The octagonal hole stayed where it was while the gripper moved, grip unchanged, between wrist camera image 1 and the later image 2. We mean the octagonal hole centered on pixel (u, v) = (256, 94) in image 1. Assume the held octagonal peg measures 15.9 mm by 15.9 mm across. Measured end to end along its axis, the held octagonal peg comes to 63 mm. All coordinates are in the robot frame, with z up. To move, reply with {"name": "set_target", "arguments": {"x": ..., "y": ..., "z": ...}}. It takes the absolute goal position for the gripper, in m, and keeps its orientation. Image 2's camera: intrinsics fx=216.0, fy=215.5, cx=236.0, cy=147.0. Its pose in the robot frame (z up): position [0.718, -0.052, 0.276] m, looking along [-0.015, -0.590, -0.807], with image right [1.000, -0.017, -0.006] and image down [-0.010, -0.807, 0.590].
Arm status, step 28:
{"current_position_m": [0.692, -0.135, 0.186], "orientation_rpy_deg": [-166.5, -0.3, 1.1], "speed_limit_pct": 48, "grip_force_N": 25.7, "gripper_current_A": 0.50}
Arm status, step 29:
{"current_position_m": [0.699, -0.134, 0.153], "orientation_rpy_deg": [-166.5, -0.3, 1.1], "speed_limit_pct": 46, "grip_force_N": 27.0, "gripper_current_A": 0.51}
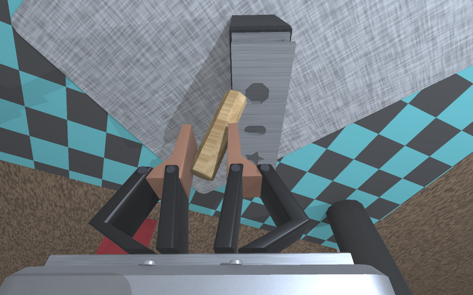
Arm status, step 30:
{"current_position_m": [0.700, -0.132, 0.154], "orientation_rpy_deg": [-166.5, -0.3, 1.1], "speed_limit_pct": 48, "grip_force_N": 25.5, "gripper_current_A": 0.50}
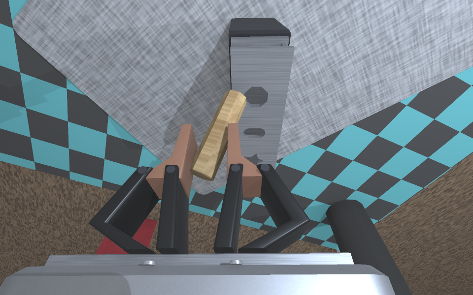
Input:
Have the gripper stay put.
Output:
{"name": "set_target", "arguments": {"x": 0.700, "y": -0.132, "z": 0.154}}
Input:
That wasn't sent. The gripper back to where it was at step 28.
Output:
{"name": "set_target", "arguments": {"x": 0.692, "y": -0.135, "z": 0.186}}
